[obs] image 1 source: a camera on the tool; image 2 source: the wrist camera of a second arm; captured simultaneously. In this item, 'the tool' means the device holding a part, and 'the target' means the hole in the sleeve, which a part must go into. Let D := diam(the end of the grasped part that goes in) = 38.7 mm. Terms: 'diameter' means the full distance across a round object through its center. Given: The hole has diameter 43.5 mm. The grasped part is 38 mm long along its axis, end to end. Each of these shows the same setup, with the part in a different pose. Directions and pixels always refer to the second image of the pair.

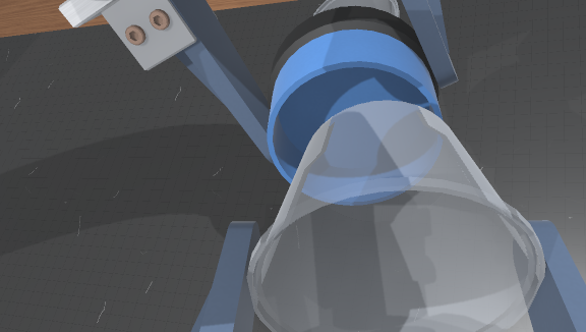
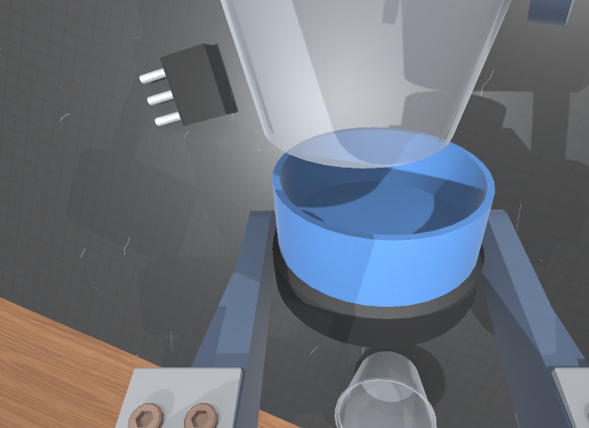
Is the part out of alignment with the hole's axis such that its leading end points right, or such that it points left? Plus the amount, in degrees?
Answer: 0°
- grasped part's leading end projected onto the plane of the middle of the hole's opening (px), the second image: (355, 165)

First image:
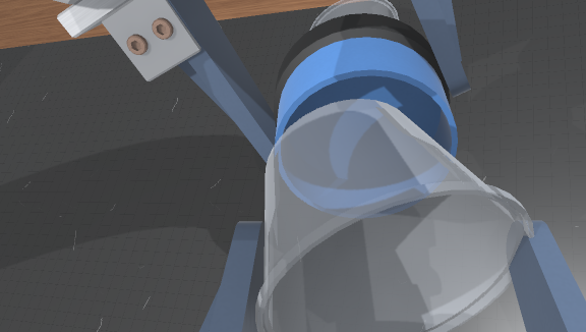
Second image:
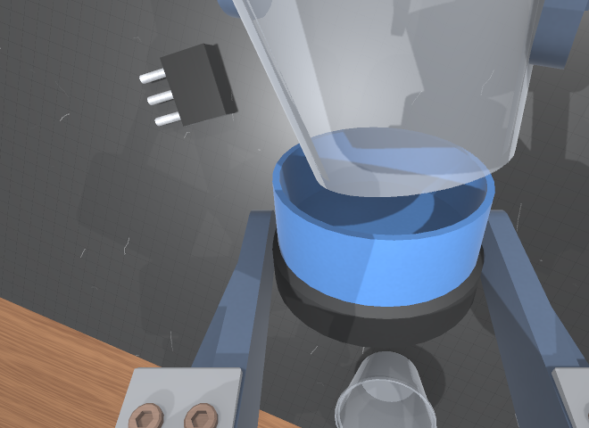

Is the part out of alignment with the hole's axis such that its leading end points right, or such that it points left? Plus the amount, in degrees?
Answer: 13° right
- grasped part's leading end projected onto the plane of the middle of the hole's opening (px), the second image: (407, 180)

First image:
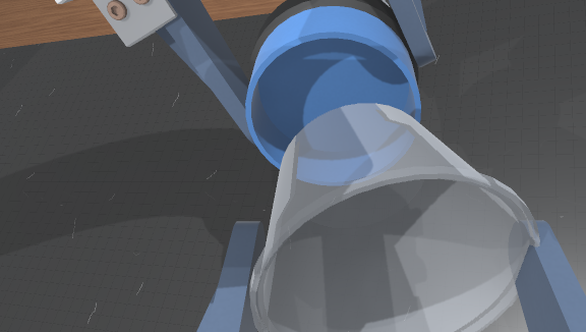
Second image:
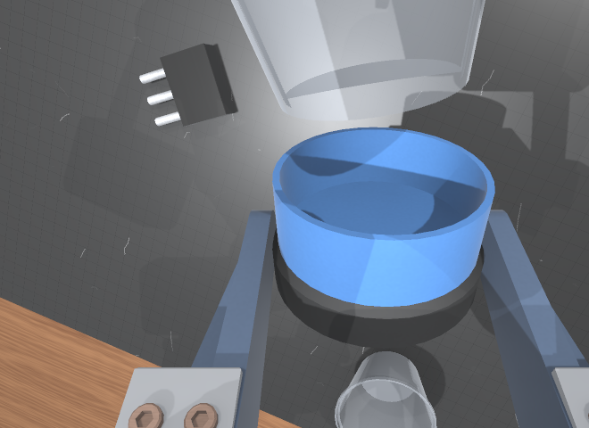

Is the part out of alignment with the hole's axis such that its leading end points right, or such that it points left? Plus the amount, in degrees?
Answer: 10° right
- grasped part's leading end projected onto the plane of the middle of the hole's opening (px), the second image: (367, 154)

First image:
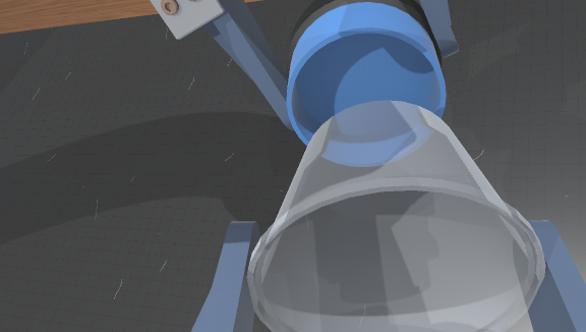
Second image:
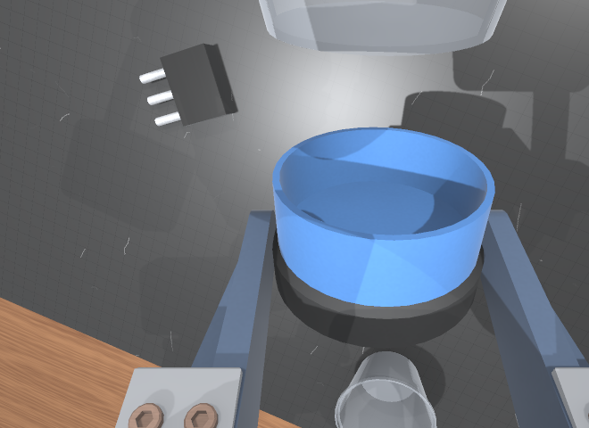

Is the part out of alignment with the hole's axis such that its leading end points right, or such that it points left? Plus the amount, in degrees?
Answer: 0°
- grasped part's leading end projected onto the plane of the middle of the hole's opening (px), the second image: (369, 170)

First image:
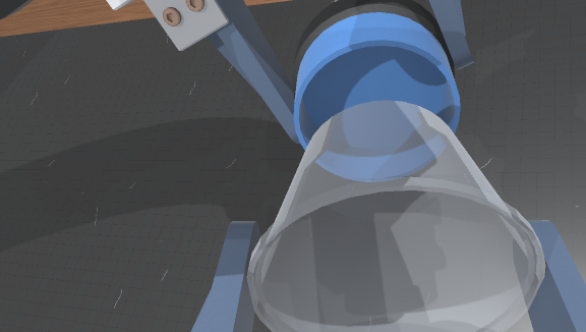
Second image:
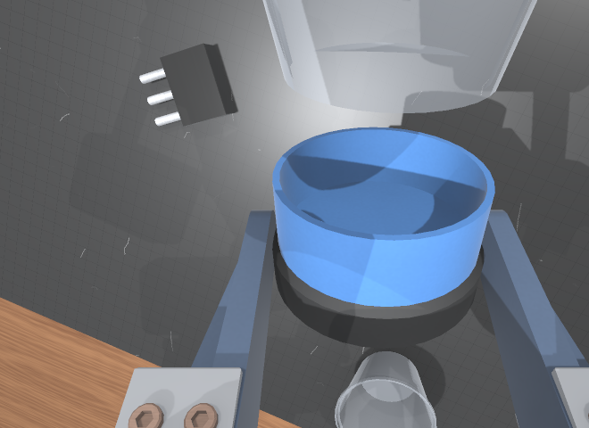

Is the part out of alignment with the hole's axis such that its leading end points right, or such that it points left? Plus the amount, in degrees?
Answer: 0°
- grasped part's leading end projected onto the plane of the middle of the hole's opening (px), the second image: (381, 172)
